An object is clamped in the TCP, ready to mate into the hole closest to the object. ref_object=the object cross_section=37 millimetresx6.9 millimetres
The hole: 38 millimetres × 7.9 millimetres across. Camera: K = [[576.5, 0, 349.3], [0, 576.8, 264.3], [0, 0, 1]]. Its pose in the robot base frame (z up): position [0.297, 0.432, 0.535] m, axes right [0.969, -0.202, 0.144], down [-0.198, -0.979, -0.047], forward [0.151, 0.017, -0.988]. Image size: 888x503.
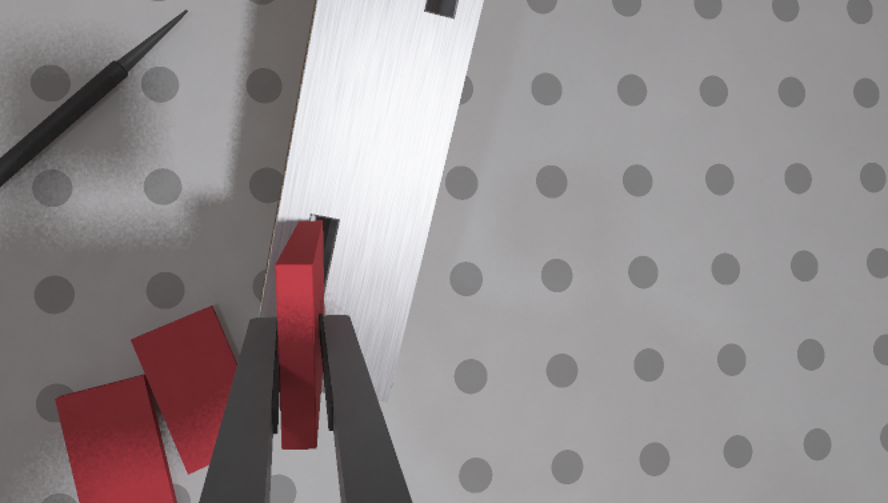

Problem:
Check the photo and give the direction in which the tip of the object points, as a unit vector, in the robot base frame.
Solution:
[0.17, 0.22, -0.96]
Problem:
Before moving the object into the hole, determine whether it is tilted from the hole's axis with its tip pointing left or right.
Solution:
Right
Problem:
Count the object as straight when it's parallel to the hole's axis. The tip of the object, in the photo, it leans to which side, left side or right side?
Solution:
right
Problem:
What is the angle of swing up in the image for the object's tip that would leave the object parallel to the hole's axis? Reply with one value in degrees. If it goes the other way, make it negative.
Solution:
1
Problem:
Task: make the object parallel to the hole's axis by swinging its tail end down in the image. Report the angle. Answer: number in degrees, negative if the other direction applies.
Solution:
1
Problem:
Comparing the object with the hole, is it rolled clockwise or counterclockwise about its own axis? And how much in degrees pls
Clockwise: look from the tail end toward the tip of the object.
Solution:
Counterclockwise, 12°
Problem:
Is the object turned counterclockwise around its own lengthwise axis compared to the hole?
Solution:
Yes
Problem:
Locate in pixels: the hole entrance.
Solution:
[312, 279]
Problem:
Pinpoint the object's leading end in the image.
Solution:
[312, 282]
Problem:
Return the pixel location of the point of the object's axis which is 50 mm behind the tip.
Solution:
[301, 336]
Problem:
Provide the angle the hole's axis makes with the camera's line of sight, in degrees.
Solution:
14°
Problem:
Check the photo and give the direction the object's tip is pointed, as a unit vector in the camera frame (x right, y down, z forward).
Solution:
[-0.02, -0.20, 0.98]
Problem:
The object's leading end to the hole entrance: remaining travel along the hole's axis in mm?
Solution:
Hard to tell when looking along the axis: about 0 to 10 mm. A look from the side would settle it.
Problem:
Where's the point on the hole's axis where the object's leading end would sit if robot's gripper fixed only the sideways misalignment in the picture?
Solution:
[312, 281]
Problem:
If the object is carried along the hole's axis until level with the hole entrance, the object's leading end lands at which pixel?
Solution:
[312, 279]
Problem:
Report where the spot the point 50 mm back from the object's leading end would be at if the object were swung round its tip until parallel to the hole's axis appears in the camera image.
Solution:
[319, 341]
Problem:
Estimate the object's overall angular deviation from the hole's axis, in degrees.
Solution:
5°
